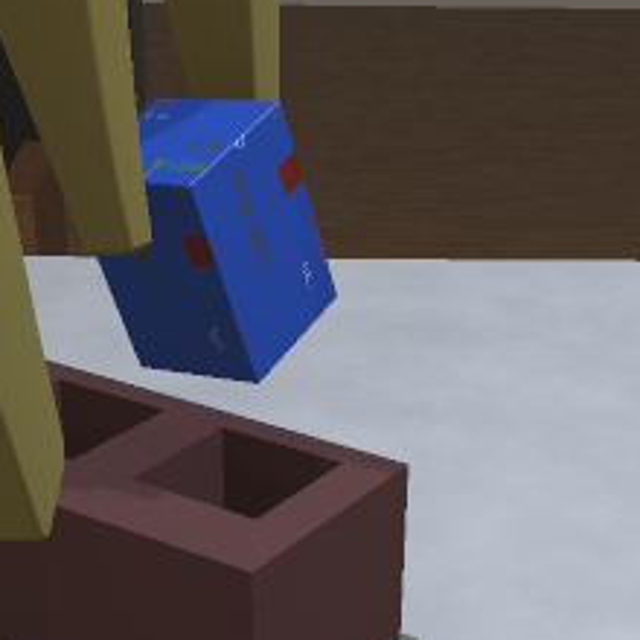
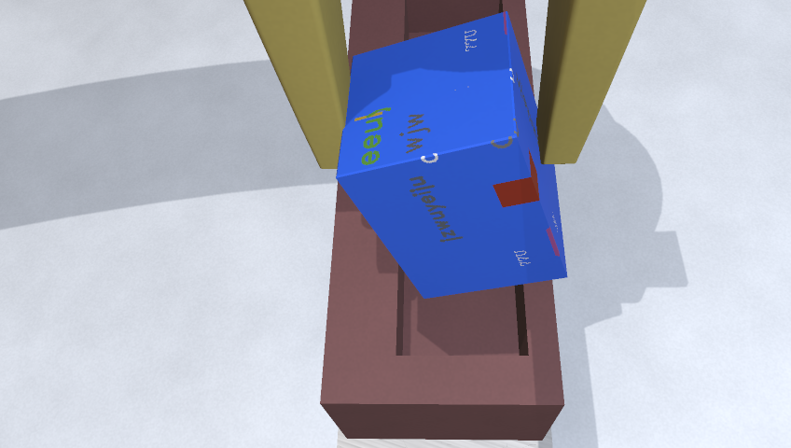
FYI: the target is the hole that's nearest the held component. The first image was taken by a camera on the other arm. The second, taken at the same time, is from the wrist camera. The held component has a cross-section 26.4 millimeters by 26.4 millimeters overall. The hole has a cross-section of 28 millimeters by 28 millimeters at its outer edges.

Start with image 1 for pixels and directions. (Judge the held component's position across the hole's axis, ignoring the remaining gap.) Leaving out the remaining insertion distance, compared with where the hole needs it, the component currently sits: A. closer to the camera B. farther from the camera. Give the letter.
B

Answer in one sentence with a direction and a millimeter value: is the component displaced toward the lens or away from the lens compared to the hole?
It is displaced 7 mm away from the lens.

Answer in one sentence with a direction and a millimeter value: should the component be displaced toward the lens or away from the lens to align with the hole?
It should be displaced 7 mm toward the lens.

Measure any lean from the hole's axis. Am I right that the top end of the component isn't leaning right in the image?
Yes

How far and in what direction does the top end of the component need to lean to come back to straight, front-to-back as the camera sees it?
10° away from the camera

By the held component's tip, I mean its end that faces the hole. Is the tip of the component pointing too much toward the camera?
No

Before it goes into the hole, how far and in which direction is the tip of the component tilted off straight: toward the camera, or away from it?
10° away from the camera

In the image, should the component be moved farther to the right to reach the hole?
No

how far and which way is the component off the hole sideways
1 mm right
